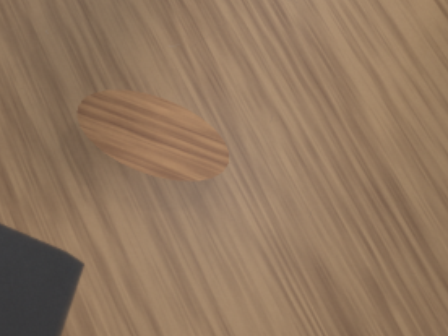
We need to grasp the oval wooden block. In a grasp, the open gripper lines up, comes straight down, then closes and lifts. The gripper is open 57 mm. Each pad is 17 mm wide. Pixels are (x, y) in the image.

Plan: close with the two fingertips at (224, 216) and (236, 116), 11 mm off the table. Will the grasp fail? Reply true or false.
true
